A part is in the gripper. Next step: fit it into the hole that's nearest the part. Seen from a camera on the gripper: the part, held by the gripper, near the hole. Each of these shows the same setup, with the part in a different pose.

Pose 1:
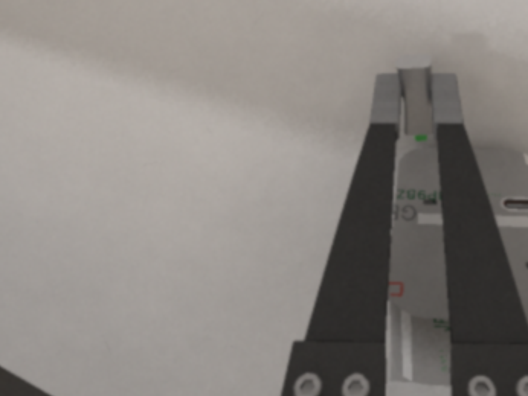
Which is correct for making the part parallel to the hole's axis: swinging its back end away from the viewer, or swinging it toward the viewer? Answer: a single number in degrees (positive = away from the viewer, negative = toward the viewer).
2.4
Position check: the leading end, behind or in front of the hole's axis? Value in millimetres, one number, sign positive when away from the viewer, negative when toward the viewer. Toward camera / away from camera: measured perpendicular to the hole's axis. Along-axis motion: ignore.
6.2
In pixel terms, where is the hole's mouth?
[430, 201]

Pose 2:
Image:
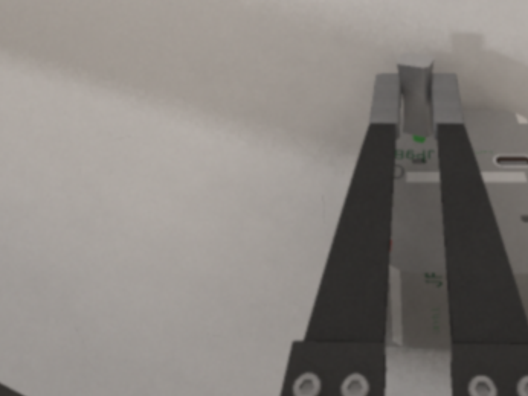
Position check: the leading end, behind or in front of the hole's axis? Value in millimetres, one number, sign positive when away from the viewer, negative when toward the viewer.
5.7
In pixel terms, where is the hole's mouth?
[419, 160]

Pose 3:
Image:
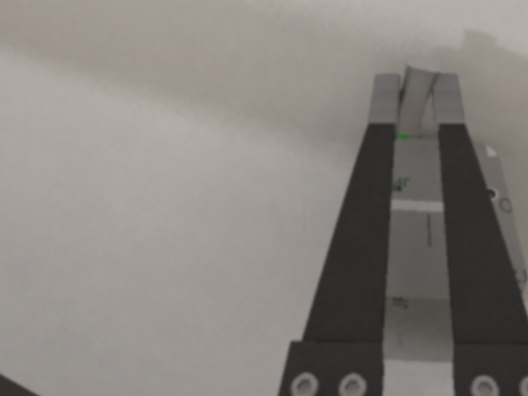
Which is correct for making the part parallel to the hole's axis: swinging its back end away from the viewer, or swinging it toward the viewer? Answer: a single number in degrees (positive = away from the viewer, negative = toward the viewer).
2.5
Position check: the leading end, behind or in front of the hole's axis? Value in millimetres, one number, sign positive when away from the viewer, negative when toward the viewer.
-0.8
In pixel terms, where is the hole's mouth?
[395, 188]

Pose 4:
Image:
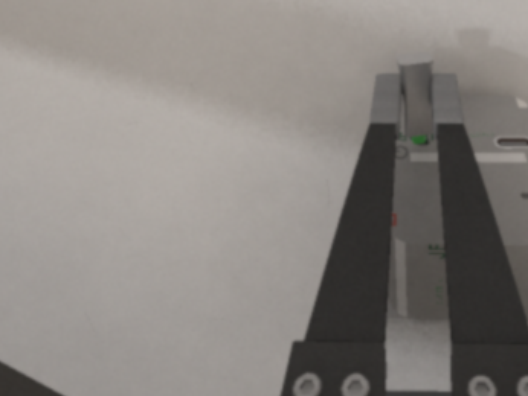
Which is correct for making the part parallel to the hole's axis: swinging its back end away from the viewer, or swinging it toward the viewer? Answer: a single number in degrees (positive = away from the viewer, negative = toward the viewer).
-3.5
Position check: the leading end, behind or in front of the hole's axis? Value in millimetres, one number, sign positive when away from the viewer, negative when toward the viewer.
-3.1
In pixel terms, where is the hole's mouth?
[422, 142]

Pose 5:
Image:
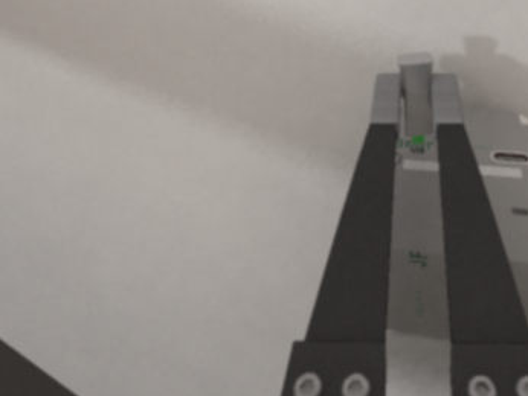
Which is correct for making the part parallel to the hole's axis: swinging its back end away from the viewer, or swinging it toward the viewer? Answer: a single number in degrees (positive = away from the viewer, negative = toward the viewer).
-0.4
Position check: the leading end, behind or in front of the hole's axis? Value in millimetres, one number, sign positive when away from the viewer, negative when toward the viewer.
0.0
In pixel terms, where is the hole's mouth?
[417, 150]

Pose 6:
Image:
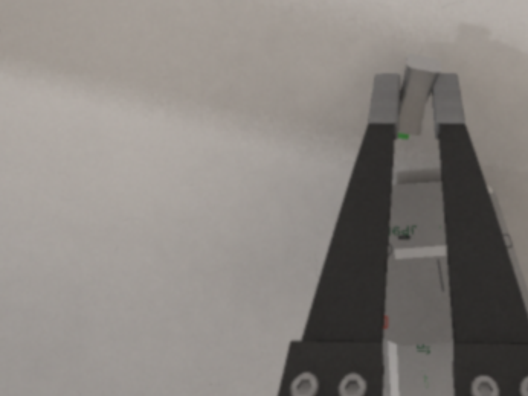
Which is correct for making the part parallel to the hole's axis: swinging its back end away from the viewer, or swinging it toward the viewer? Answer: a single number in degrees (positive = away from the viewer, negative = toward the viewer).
5.0
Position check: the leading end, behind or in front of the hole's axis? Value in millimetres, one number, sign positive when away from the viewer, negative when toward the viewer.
-2.9
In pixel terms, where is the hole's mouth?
[404, 236]

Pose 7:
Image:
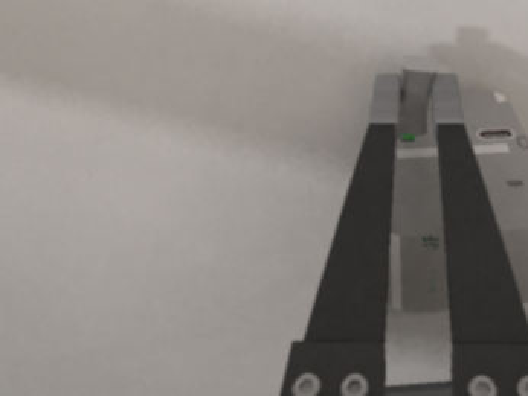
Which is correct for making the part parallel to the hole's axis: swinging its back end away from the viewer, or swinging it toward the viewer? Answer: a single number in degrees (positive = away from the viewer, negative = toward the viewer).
6.3
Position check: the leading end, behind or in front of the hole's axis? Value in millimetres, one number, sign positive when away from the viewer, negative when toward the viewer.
-2.9
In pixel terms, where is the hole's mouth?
[408, 139]

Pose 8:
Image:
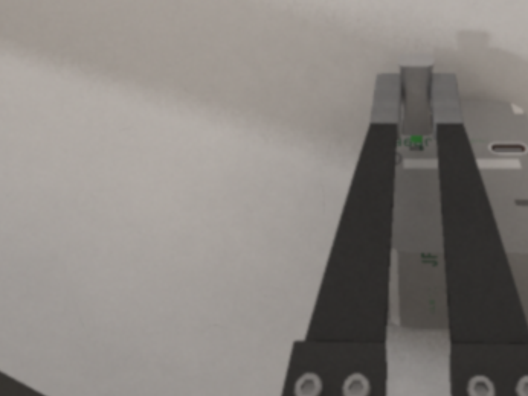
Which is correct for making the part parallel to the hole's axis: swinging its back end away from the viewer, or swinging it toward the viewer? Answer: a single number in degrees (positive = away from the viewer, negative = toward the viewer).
0.0
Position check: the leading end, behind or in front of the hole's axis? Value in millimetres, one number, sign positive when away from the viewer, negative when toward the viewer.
0.0
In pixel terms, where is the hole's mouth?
[416, 148]
